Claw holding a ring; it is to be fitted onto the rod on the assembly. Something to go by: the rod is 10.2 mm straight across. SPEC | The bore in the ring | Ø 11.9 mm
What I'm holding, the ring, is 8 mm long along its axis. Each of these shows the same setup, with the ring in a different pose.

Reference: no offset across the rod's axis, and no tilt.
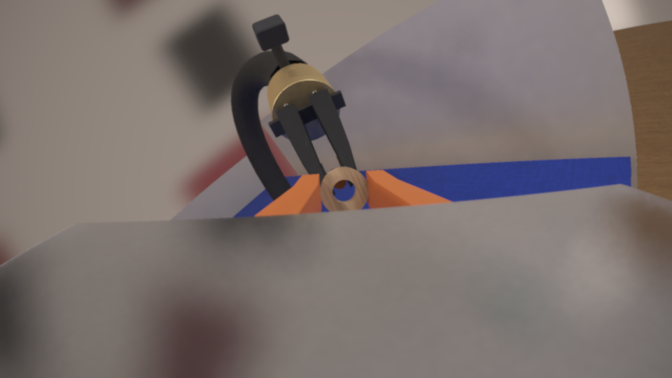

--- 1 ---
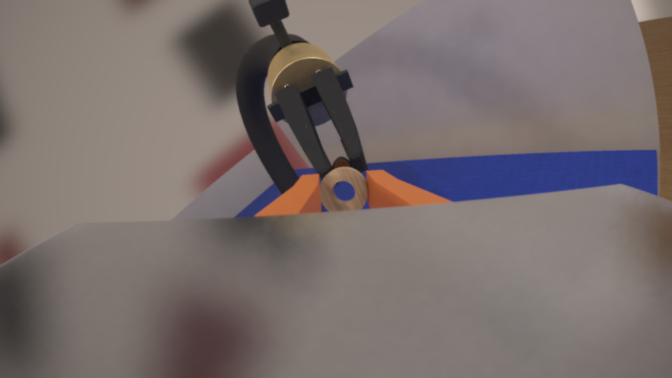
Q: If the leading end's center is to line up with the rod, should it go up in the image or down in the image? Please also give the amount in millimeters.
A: Up, 10 mm
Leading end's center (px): [345, 189]
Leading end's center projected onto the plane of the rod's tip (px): [344, 185]

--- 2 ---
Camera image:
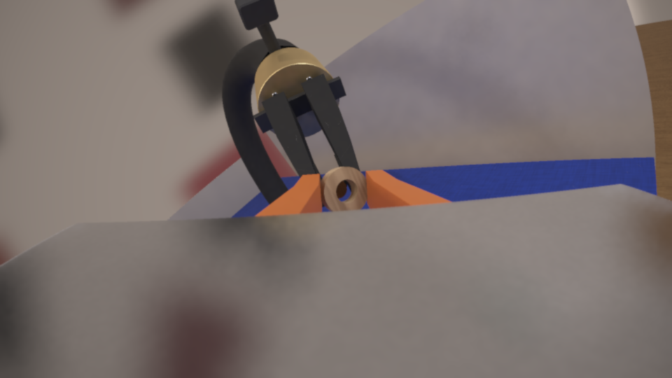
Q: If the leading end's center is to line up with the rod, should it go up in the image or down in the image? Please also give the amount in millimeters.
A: 0 mm
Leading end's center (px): [341, 190]
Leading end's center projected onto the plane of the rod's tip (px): [340, 189]

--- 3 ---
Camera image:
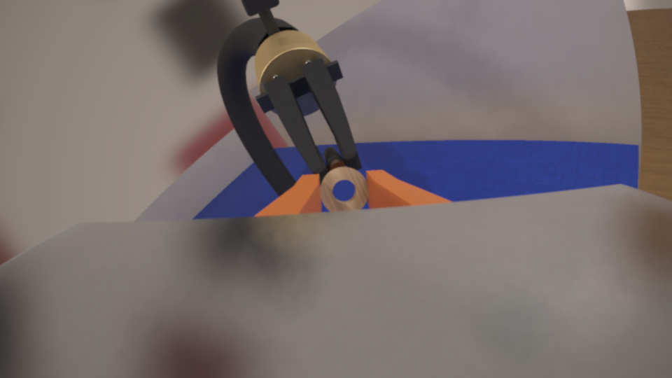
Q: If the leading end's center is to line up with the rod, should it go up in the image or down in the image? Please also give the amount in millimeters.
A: Up, 7 mm
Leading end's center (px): [343, 190]
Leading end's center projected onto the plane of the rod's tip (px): [339, 181]

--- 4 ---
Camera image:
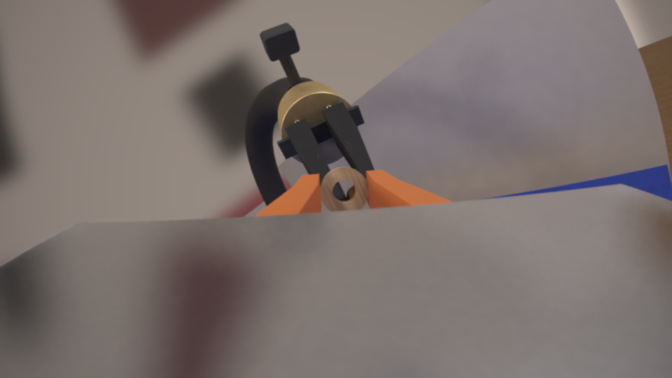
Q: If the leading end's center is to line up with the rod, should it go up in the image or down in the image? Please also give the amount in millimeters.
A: Down, 1 mm
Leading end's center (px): [343, 190]
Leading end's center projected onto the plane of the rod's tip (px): [343, 191]

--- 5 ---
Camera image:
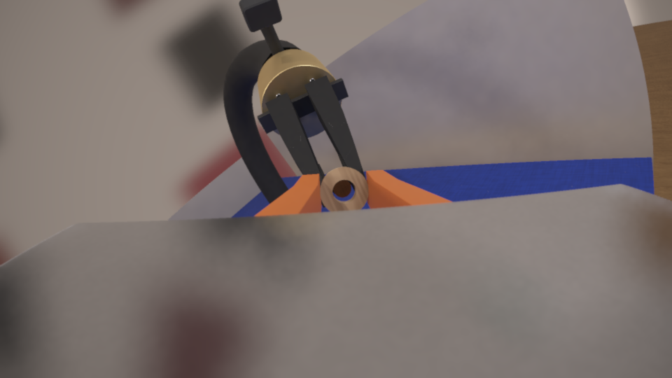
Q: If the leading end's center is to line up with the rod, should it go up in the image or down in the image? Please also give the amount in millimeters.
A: 0 mm
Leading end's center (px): [343, 190]
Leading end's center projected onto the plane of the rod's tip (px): [342, 188]

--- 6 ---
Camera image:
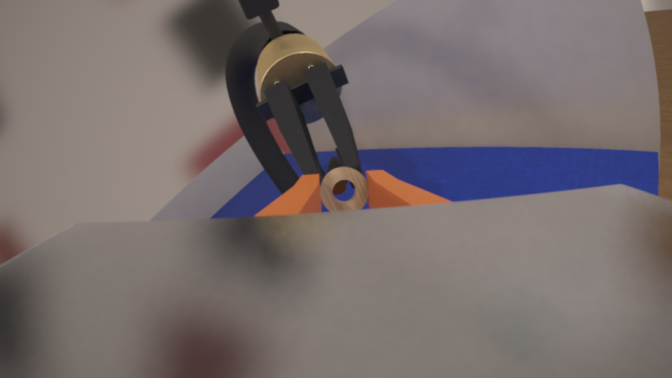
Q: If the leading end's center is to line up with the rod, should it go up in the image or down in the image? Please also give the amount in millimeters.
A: Up, 1 mm
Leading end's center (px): [343, 190]
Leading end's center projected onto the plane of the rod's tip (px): [343, 186]

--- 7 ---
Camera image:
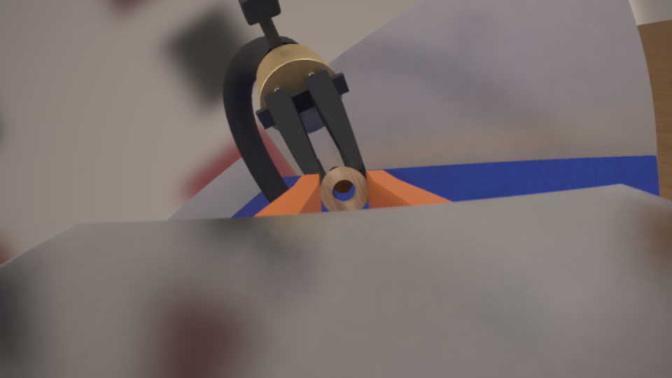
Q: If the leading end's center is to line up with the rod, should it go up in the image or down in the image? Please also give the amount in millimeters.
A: Up, 3 mm
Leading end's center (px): [343, 190]
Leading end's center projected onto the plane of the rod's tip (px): [343, 189]
